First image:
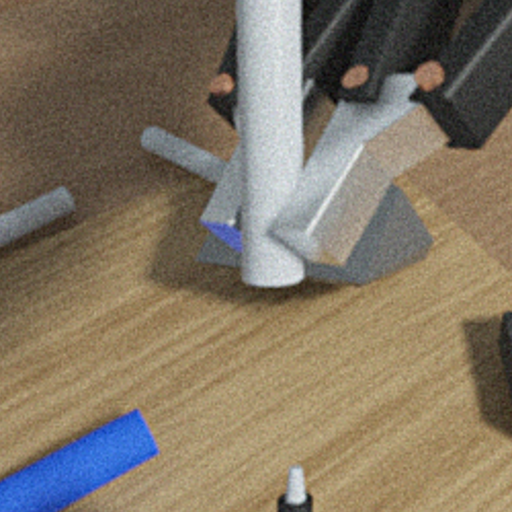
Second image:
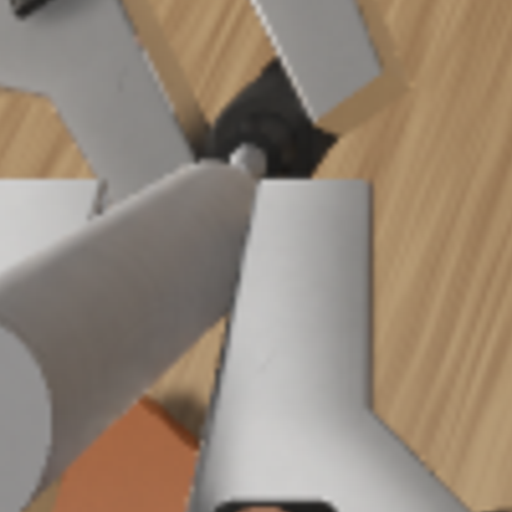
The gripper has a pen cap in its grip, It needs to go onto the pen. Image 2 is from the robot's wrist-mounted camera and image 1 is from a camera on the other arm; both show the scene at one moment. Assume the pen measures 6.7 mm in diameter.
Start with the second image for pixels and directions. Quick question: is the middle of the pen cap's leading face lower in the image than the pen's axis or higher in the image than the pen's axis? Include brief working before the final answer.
Leading end at (206, 235), pen at (237, 177)
Gap along the axis ≈ 32.0 mm
Pushed straight on, it lands at (276, 151)
Its miss has a component of 25.5 px toward the top of the picture
Scale that way ≈ 12.4 px/mm
Offset = 25.5 / 12.4 = 2.1 mm
So: higher
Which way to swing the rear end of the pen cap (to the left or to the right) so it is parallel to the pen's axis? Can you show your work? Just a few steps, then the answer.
Leading end at (206, 235)
30 mm back along its center line: (90, 322)
If it were straight, that would be at (106, 357)
The difference has a component of 18.5 px to the left
At about 17.99 px/mm, that's 18.5 / 17.99 = 1.0 mm
Its rear end leans asin(1.0 / 30) = 2° that way, so its leading end points to the right
So: right
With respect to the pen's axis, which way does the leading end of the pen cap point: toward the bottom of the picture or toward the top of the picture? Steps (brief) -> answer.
Leading end at (206, 235)
30 mm back along its center line: (90, 322)
If it were straight, that would be at (106, 357)
The difference has a component of 34.2 px toward the top of the picture
At about 19.52 px/mm, that's 34.2 / 19.52 = 1.8 mm
Its rear end leans asin(1.8 / 30) = 3° that way, so its leading end points toward the bottom of the picture
So: down
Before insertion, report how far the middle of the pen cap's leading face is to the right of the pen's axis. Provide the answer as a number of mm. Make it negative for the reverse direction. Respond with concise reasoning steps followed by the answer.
Leading end at (206, 235), pen at (237, 177)
Gap along the axis ≈ 32.0 mm
Pushed straight on, it lands at (276, 151)
Its miss has a component of 37.4 px to the right
Scale that way ≈ 11.61 px/mm
Offset = 37.4 / 11.61 = 3.2 mm
So: 3.2
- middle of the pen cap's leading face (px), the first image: (273, 279)
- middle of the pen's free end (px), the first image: (295, 467)
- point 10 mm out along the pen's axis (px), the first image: (295, 409)
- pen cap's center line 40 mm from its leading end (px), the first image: (269, 35)
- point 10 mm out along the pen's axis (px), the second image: (216, 201)
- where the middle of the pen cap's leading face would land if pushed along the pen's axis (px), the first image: (272, 467)
